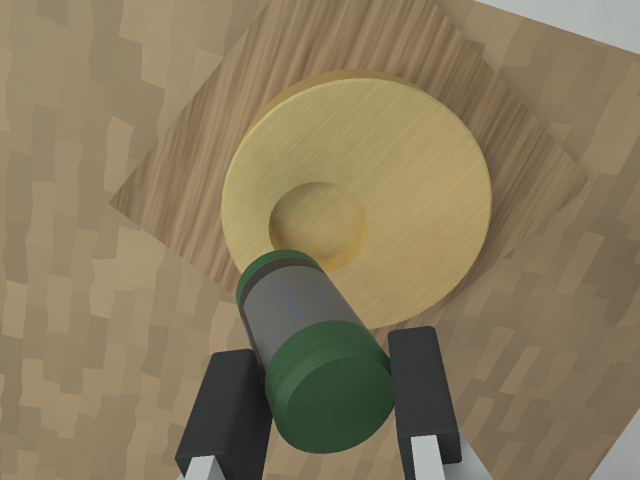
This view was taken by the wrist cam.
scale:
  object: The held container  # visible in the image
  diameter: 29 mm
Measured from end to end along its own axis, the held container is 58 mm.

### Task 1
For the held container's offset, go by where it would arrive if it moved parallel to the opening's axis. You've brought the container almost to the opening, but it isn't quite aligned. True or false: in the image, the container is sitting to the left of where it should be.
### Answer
True

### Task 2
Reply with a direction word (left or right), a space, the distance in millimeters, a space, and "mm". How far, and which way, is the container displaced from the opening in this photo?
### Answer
left 12.5 mm

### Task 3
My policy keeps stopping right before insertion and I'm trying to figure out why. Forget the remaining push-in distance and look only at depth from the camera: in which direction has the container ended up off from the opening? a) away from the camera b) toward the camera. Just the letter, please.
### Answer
a

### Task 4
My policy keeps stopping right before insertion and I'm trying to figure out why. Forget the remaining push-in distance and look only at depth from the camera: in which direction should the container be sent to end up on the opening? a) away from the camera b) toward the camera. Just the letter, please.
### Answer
b

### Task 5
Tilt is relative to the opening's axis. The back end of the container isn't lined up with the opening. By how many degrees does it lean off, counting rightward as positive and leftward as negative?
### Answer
+15.9°

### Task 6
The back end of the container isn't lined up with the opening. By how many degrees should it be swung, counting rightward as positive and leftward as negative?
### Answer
-15.9°

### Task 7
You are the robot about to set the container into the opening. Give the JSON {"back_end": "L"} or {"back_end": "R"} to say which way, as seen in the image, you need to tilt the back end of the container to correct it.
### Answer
{"back_end": "L"}

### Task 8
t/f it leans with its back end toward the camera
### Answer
true

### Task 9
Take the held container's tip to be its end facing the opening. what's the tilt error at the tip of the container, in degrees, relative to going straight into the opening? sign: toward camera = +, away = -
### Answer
-4.1°
